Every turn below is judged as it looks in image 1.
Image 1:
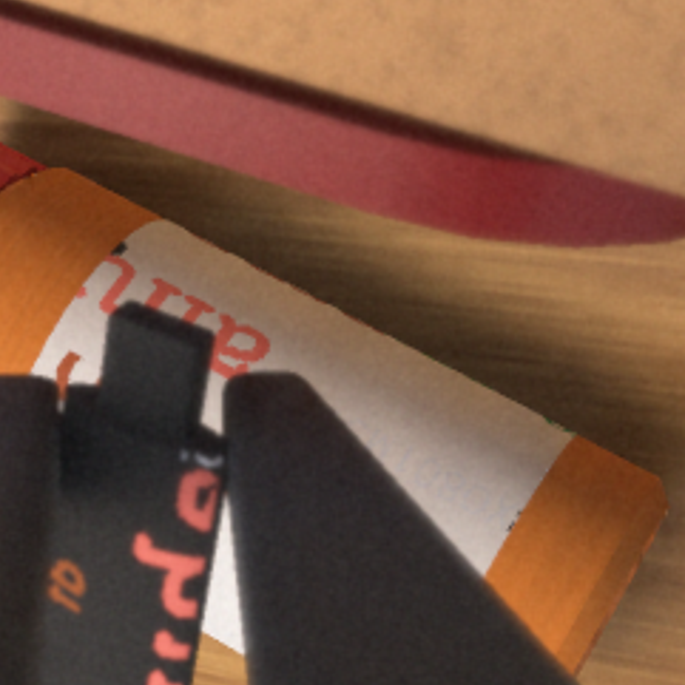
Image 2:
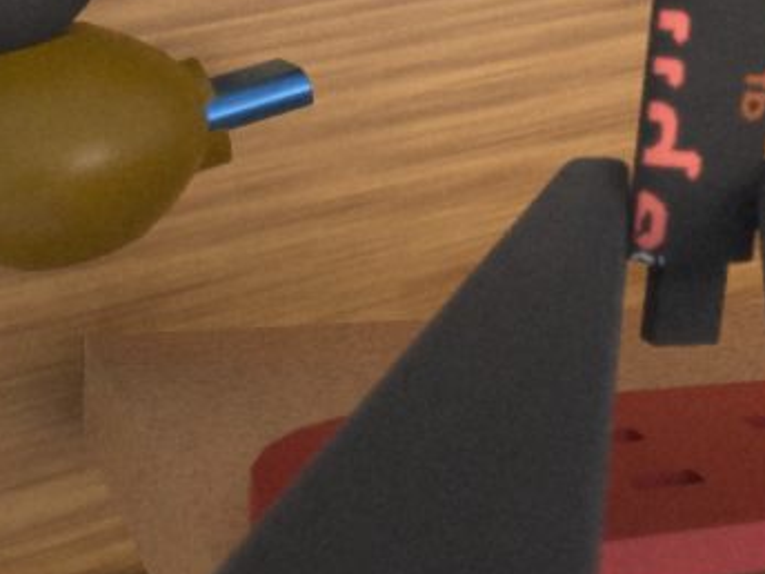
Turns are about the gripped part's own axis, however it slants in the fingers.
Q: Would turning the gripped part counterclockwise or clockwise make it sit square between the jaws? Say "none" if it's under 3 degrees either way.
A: counterclockwise
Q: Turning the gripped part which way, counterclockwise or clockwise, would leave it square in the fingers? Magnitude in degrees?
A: counterclockwise, 30 degrees
